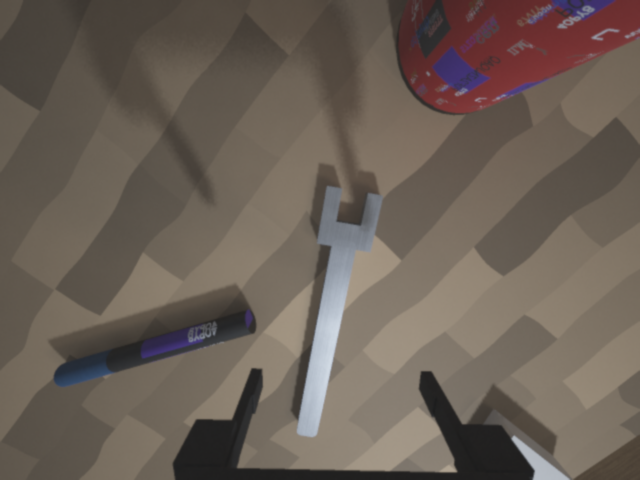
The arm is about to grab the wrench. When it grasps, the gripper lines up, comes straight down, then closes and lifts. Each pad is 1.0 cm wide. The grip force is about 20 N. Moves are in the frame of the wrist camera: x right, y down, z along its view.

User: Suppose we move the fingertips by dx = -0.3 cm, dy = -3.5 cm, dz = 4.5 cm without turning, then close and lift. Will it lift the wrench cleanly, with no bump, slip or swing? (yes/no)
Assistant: yes

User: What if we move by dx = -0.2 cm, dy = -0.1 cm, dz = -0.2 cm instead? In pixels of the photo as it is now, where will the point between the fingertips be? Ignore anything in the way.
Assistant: (336, 379)

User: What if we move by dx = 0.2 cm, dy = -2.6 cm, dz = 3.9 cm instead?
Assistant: (338, 303)

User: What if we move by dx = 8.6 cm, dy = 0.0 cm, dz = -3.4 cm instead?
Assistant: (603, 434)

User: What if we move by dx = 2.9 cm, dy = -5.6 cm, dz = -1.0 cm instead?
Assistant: (411, 261)

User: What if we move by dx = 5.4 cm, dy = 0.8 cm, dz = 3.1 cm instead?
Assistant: (426, 363)
